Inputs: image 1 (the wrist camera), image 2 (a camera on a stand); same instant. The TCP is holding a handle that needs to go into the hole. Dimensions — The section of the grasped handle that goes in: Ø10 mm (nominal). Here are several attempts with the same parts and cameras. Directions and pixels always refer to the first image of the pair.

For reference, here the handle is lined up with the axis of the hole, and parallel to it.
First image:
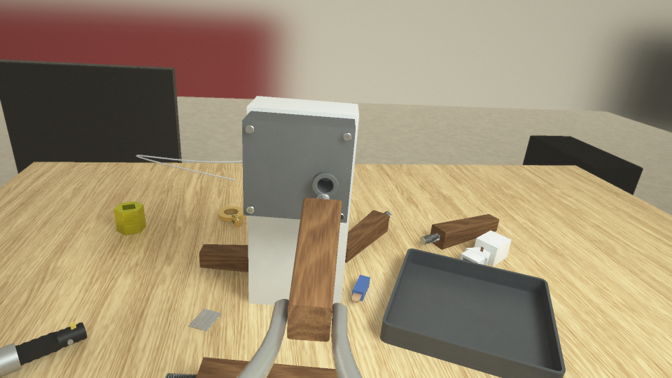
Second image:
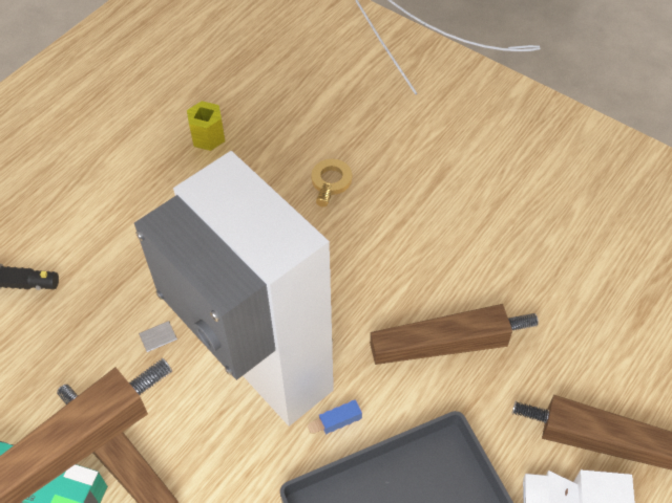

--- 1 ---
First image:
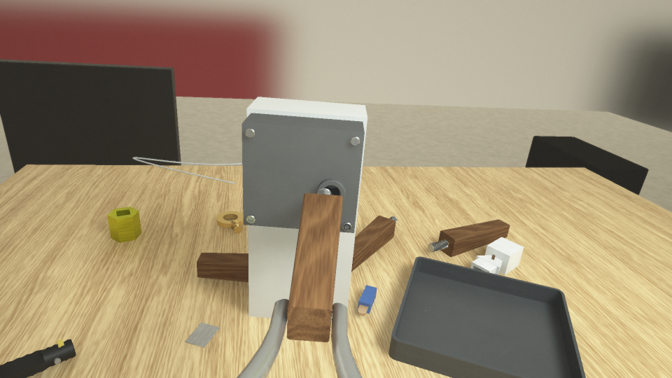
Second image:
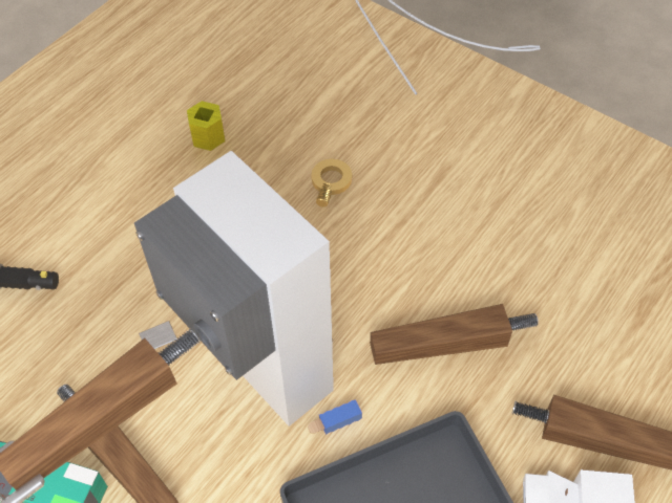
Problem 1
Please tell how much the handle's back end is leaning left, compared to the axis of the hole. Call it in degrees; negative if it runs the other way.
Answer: 0
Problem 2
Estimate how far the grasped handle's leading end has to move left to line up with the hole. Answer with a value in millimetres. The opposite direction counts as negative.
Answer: -4.4
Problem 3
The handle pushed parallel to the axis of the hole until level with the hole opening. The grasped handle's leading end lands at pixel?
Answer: (324, 193)
